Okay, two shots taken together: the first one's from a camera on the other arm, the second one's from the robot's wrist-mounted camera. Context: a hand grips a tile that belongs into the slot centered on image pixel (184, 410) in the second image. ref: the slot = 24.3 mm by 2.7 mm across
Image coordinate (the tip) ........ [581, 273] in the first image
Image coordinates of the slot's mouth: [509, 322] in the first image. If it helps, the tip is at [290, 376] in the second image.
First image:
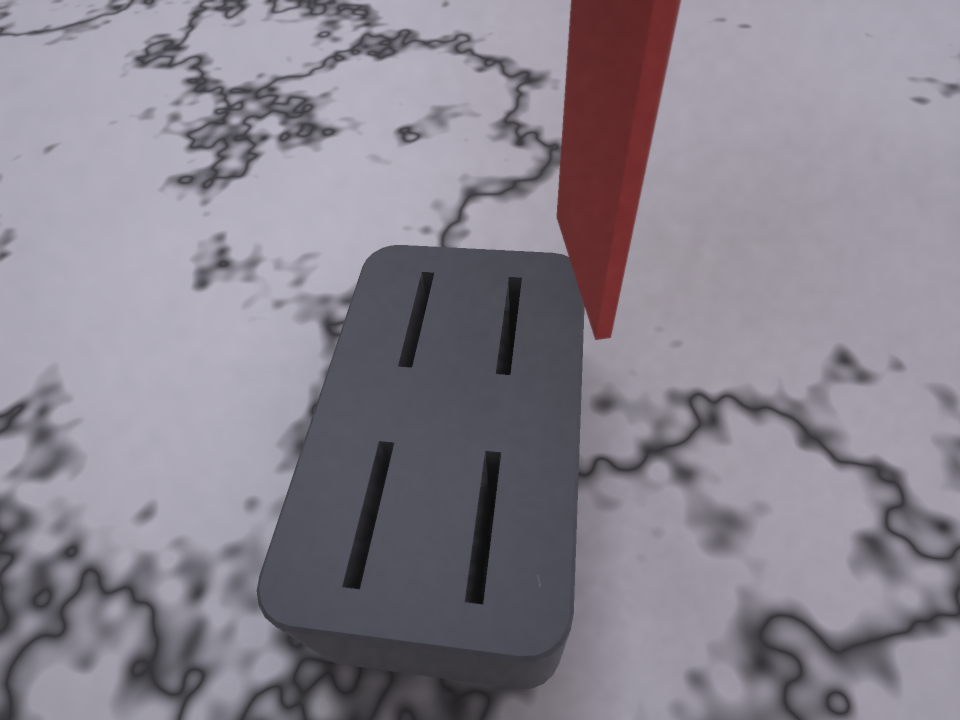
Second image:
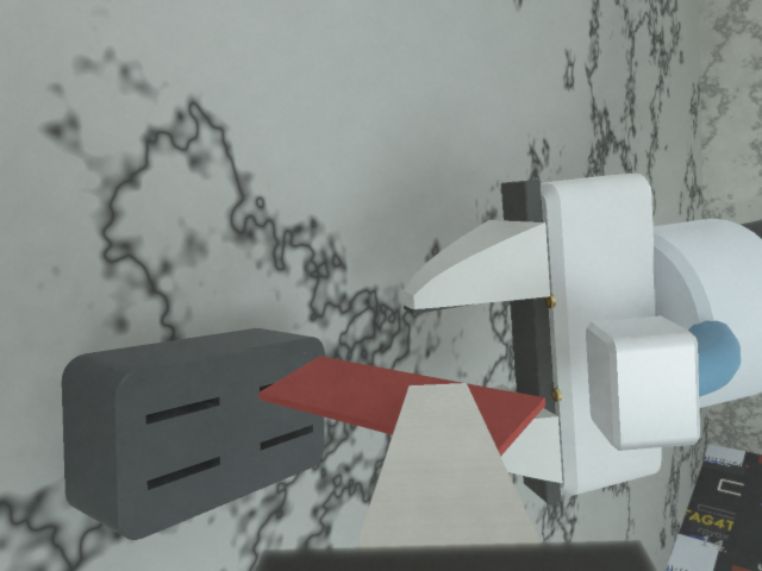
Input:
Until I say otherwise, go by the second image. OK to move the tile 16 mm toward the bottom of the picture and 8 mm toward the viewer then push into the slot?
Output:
Not yet. Roll the tile 15 degrees clockwise, as seen from its back end. Then make that move, and guide it straight in.

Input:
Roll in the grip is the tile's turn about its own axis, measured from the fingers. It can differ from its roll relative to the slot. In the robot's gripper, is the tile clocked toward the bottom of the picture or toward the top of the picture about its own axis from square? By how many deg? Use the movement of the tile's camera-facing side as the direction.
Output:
Down, 7 degrees
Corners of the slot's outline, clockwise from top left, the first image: [508, 276], [522, 277], [510, 375], [495, 374]
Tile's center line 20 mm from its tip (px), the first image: [596, 148]
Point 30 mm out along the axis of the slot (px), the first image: [507, 199]
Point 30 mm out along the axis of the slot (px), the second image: [255, 432]
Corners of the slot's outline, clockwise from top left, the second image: [145, 414], [219, 396], [219, 405], [146, 424]
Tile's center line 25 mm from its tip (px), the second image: [361, 392]
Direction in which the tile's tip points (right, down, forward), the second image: [-0.79, -0.07, 0.61]
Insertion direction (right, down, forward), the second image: [-0.79, -0.07, 0.61]
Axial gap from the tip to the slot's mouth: 29 mm
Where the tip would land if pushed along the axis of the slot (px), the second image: [223, 361]
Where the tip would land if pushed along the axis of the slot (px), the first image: [567, 386]
